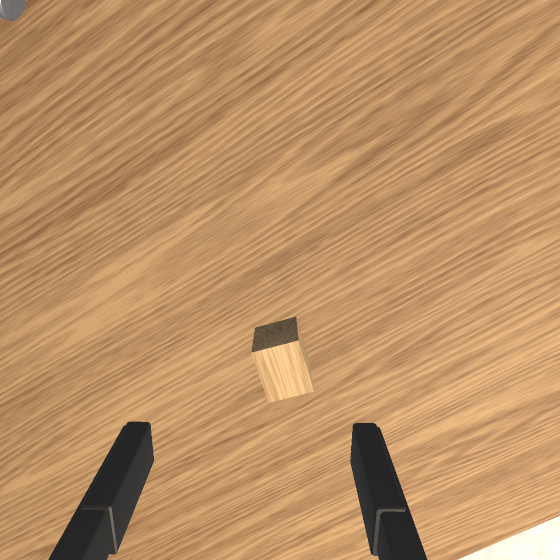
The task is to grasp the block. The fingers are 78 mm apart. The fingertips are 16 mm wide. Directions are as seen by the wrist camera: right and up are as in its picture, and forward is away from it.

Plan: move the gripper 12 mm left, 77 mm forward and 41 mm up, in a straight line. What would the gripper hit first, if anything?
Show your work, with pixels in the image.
Path of the gripper's tip: (252, 442) to (239, 320)
Height above the table: 119 mm to 34 mm
Nothing is in the way.
Answer: Nothing
